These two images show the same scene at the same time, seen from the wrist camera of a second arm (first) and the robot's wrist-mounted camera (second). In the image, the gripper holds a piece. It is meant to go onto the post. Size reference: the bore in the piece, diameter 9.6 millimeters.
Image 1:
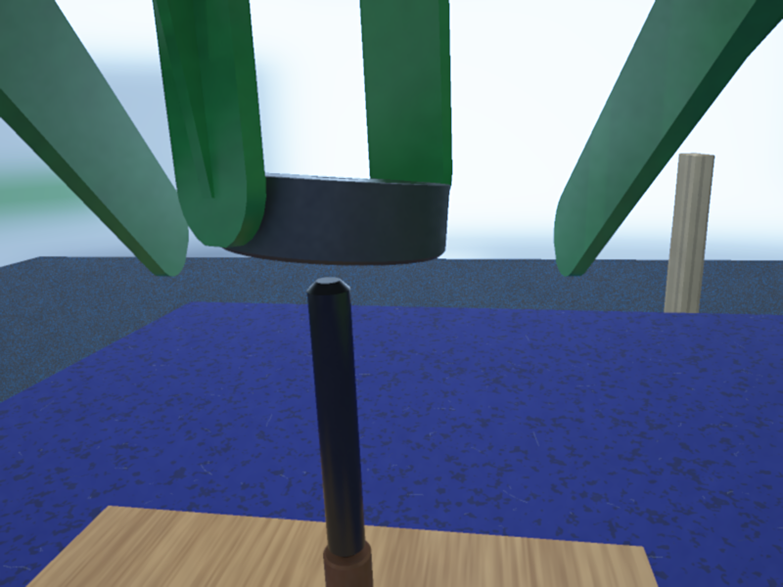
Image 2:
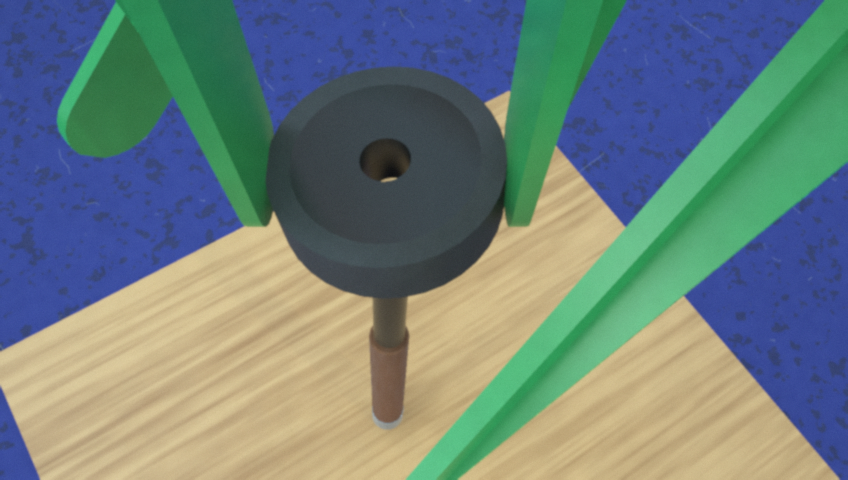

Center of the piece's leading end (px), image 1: (333, 246)
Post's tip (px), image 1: (327, 280)
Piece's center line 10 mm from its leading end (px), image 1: (334, 196)
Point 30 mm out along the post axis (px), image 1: (316, 128)
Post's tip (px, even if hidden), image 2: (391, 225)
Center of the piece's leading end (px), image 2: (392, 198)
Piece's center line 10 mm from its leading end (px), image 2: (387, 170)
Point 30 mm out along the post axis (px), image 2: (393, 143)
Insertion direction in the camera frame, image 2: [-0.05, 0.45, 0.89]
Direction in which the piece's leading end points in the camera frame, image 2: [0.06, 0.48, 0.87]
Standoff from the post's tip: 7.2 mm
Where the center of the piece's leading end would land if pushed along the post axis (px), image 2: (391, 215)
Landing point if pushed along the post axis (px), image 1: (335, 281)
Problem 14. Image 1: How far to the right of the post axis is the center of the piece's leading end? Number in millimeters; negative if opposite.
1.5
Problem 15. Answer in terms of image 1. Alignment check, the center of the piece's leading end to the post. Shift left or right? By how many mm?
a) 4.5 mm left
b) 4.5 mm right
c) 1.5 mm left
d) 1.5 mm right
c
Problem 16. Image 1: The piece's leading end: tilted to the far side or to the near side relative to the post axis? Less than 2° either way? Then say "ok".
Near side
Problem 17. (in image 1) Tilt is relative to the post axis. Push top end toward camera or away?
toward
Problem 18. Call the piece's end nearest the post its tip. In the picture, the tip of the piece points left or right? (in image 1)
left
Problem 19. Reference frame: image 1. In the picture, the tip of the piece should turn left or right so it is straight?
right
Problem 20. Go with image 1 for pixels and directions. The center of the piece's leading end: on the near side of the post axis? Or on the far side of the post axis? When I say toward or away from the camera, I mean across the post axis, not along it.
Near side
